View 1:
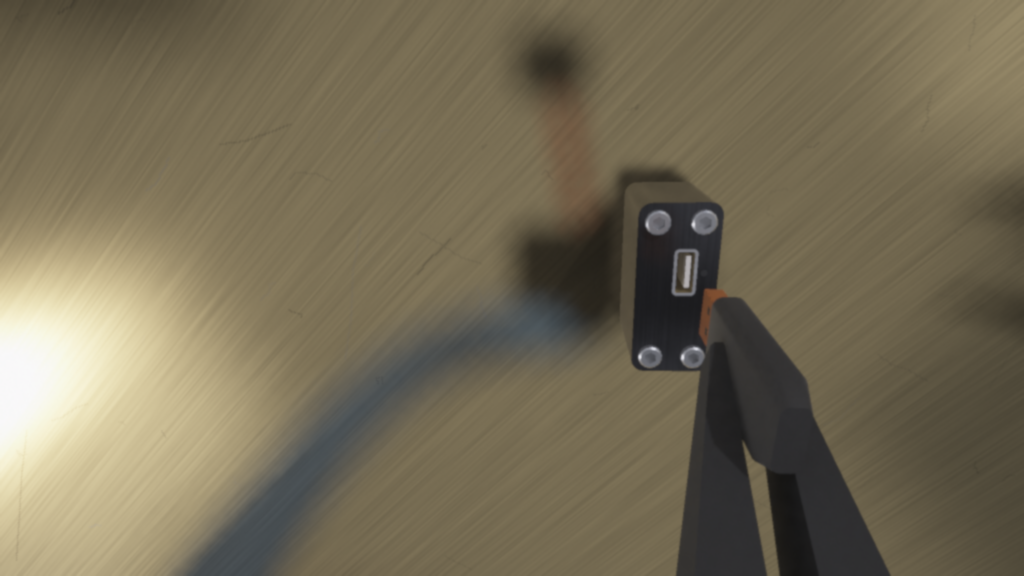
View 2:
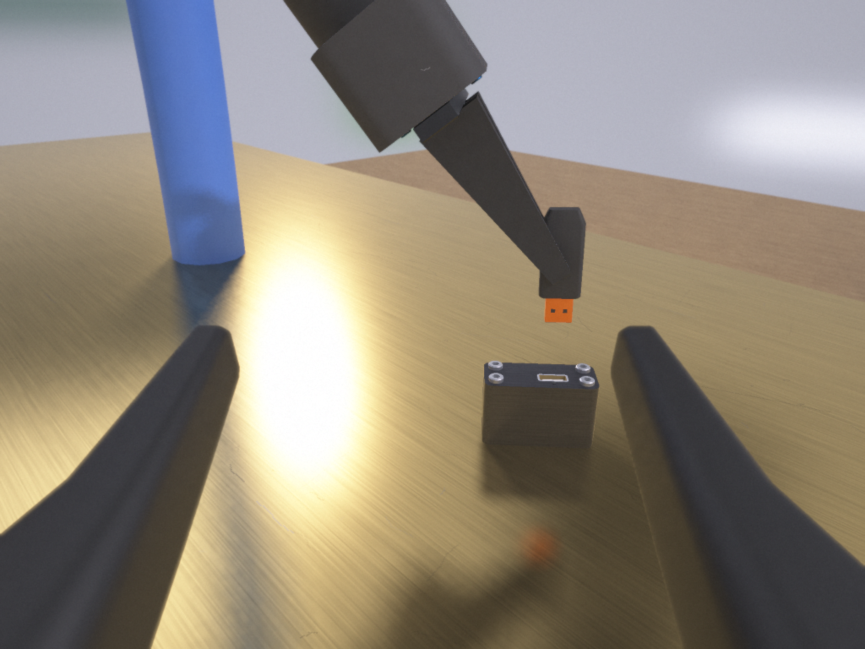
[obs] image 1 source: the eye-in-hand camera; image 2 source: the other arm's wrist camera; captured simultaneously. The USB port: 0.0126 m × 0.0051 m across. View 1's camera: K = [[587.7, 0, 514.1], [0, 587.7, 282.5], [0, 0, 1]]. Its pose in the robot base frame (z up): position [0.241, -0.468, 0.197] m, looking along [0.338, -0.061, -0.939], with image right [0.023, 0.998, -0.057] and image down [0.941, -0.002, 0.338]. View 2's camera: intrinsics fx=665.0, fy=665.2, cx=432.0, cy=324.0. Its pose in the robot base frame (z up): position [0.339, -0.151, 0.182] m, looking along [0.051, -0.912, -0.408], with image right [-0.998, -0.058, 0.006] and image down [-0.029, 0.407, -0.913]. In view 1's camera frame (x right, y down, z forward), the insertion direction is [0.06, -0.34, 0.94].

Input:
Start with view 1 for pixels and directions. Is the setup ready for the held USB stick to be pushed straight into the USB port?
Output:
Yes. It's lined up and straight, so guide it straight in.
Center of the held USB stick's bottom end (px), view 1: (710, 311)
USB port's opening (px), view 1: (685, 272)
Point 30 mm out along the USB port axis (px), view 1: (711, 312)
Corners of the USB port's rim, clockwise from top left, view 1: (677, 252), (695, 251), (692, 293), (674, 293)
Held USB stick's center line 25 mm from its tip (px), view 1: (741, 361)
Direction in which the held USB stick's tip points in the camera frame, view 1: [0.06, -0.36, 0.93]
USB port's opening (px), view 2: (552, 377)
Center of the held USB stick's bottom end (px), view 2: (557, 320)
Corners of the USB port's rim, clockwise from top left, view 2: (538, 374), (565, 375), (566, 381), (539, 380)
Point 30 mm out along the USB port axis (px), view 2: (558, 319)
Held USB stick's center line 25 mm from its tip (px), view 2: (561, 268)
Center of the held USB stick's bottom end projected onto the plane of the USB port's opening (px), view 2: (552, 377)
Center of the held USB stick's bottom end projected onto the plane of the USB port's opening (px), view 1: (684, 272)
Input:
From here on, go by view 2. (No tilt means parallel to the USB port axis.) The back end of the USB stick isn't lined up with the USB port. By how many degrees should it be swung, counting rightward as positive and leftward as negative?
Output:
+2°
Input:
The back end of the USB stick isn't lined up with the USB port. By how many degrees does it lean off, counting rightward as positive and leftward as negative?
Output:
-2°
